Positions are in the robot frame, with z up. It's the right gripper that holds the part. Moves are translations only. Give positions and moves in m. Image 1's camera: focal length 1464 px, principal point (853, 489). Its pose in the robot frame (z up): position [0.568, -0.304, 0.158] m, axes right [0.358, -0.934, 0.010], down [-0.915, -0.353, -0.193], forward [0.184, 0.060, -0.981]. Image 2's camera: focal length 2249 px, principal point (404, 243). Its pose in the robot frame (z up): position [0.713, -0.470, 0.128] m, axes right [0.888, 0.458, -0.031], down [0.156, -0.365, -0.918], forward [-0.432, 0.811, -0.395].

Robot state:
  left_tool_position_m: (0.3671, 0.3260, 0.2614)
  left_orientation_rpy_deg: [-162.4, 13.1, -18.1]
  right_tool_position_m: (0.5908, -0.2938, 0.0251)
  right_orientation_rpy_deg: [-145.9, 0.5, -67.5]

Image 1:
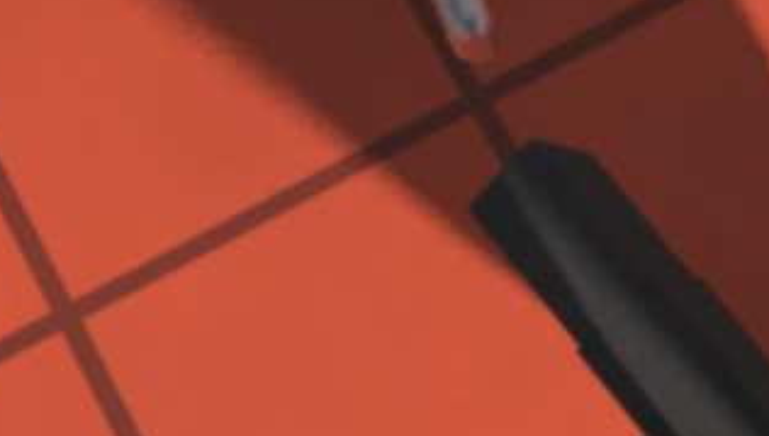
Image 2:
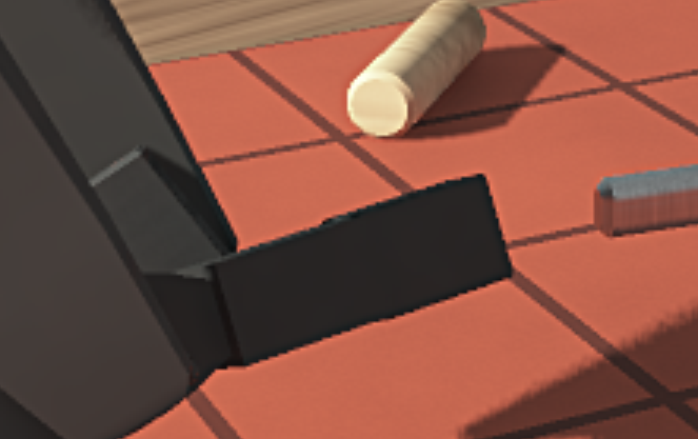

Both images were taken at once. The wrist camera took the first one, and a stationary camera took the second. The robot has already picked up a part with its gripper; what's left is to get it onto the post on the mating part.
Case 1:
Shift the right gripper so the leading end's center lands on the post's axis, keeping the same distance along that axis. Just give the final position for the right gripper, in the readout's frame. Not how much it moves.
(0.5909, -0.2939, 0.0254)

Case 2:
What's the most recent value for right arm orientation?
[-145.9, 0.5, -67.5]
